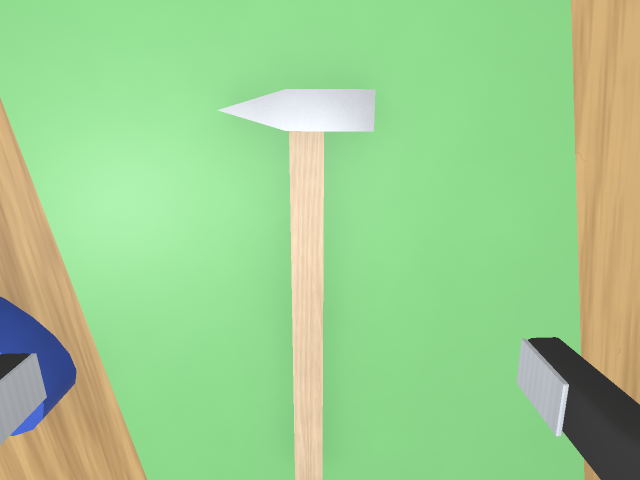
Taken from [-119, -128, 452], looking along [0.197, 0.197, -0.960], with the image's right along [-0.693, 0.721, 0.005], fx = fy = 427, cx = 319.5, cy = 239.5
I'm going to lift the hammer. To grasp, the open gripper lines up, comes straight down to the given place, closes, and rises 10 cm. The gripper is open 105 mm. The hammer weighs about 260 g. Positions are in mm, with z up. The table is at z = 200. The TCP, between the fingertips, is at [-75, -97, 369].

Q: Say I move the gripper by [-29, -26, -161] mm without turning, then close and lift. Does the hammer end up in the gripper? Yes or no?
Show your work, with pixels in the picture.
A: Open fingertips: [211, 145] and [400, 139]
Their height above the table: 8 mm
Way in: clear.
The fingers overlap it by 13 mm from their tips.
Width at the pads: 18 mm
Once gripped, the pads press on it head-on.
Weight: about 260 g
Center of mass: [311, 149], 8 mm horizontally from the middle of where it's gripped
The pads can hold that.
Answer: Yes
